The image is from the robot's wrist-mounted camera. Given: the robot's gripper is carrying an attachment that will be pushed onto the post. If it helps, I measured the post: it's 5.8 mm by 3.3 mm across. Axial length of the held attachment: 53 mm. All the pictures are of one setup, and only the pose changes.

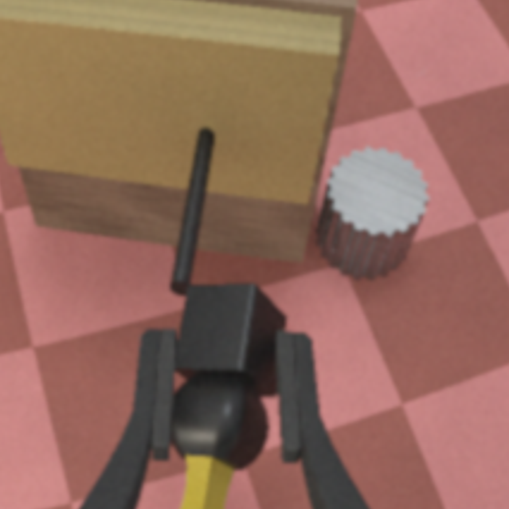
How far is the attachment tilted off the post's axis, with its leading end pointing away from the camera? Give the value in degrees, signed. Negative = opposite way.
-4
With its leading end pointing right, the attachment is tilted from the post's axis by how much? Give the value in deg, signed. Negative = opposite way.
1
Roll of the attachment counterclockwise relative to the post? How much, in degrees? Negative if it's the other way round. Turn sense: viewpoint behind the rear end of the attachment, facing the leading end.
25
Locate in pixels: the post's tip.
(179, 288)
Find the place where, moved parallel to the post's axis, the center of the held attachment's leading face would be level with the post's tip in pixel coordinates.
(239, 296)

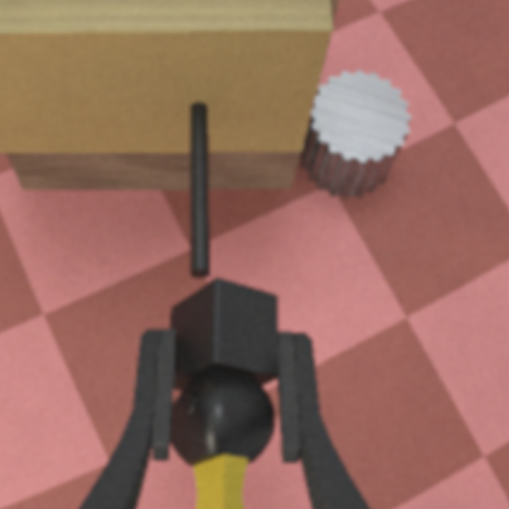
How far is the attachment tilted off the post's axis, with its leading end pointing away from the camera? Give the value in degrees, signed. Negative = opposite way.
10
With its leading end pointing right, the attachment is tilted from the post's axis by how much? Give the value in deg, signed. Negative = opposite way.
2
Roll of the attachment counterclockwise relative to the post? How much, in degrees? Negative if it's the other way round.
-31
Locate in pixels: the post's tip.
(200, 274)
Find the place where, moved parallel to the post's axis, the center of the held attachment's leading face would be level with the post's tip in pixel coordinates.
(223, 271)

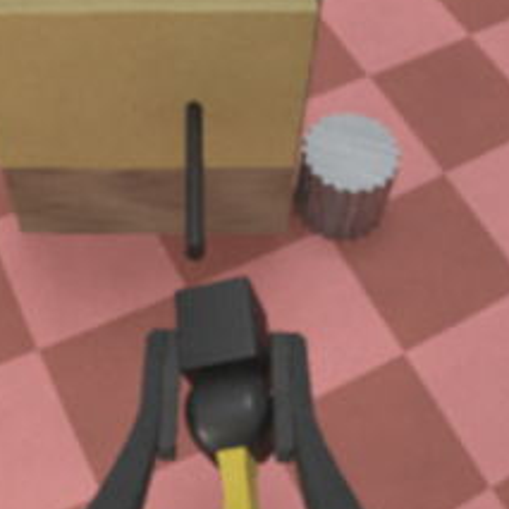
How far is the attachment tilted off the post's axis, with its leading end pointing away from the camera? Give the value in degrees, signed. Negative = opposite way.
3
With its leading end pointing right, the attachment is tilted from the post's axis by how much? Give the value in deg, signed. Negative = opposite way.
-4
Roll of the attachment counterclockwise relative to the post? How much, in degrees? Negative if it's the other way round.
17
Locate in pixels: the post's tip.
(195, 253)
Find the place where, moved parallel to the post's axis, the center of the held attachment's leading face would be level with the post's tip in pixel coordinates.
(220, 253)

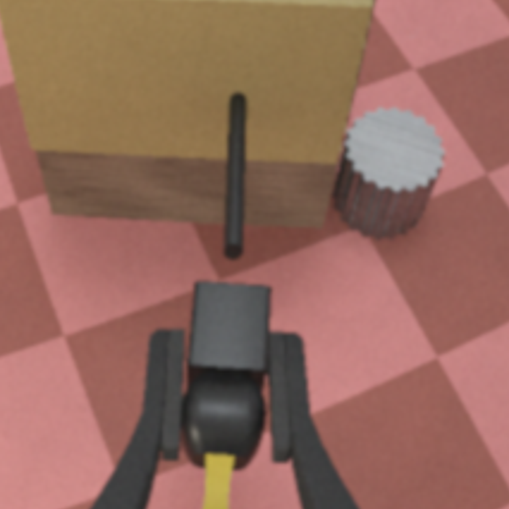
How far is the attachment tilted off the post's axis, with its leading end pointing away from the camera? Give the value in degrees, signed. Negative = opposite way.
0
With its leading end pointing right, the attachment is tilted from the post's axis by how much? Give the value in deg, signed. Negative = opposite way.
2
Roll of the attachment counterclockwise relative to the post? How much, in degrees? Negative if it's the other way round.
0
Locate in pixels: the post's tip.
(233, 251)
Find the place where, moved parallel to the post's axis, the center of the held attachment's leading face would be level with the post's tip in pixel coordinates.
(232, 263)

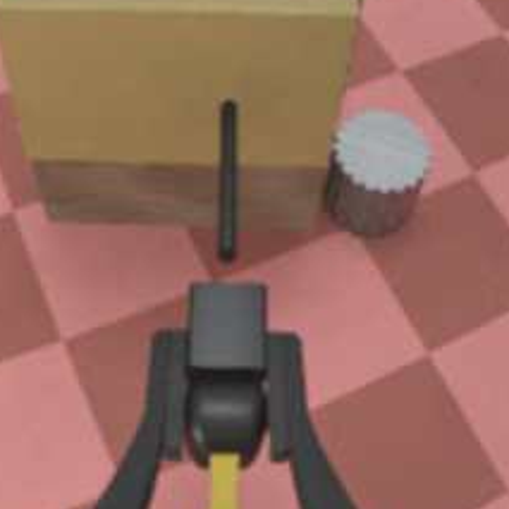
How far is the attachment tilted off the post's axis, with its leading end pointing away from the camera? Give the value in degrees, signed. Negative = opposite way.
0
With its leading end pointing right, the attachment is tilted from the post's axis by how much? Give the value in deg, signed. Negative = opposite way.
0
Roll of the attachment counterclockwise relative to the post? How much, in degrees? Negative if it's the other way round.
0
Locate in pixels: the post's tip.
(227, 255)
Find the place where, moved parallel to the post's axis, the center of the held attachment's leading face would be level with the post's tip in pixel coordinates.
(227, 255)

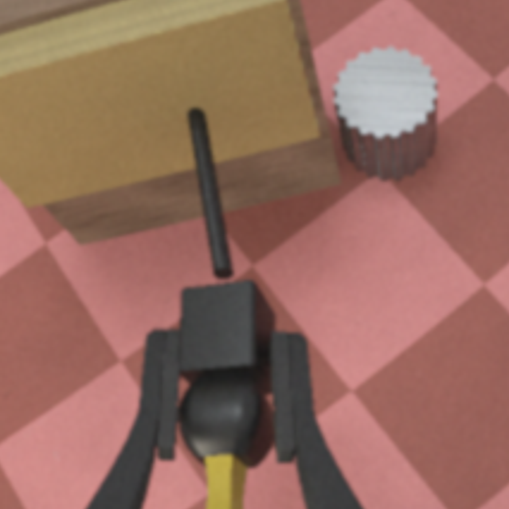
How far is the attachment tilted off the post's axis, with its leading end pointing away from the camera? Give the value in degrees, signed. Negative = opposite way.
6
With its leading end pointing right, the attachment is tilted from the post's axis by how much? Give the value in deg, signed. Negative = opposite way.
9
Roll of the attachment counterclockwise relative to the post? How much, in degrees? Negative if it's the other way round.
5
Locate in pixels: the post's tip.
(223, 274)
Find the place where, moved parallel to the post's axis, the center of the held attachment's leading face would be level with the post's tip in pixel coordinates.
(225, 276)
